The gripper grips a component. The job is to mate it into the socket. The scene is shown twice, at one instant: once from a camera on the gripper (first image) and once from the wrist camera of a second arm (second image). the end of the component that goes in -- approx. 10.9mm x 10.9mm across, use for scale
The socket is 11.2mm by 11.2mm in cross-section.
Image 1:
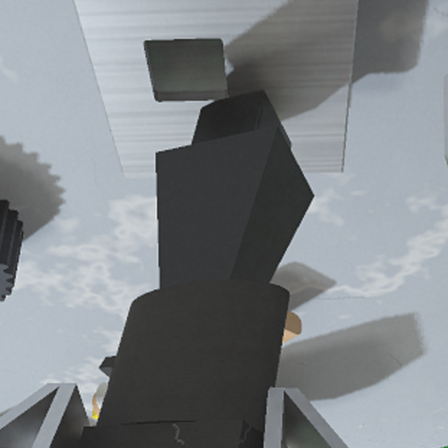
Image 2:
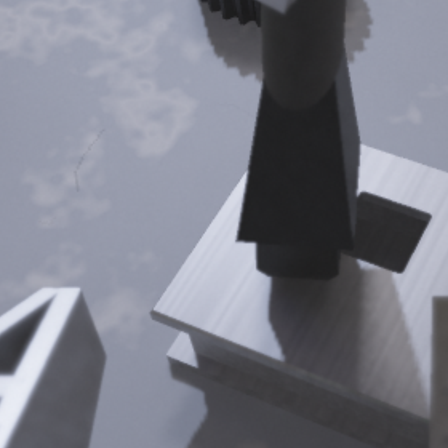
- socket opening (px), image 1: x=187, y=71
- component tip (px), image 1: x=249, y=116
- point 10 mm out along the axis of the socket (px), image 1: x=184, y=121
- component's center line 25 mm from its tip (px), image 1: x=220, y=244
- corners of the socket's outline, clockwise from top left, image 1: x=142, y=40, x=222, y=37, x=228, y=99, x=155, y=102
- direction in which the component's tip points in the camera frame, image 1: [0.15, -0.86, 0.49]
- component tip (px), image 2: x=300, y=254
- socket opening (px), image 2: x=381, y=231
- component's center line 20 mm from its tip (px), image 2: x=302, y=142
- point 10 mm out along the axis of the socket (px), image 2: x=380, y=186
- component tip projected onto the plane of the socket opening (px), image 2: x=301, y=259
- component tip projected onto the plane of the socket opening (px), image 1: x=249, y=111

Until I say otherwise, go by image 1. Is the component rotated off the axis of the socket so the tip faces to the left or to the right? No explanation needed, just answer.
right

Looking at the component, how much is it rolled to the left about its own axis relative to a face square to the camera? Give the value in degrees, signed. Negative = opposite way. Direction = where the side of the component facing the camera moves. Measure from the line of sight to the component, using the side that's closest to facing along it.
+35

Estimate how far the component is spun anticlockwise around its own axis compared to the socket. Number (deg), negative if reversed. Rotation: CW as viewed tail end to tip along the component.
+22

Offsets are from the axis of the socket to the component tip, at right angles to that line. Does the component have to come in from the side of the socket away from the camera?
Yes

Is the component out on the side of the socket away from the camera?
Yes

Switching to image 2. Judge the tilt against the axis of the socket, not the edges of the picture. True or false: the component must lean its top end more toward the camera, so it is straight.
True

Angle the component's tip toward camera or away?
away

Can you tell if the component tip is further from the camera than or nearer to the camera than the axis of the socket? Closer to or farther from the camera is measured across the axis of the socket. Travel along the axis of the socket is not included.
nearer

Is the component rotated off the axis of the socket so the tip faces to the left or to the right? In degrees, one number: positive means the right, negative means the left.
-5

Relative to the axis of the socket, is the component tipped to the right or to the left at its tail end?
right
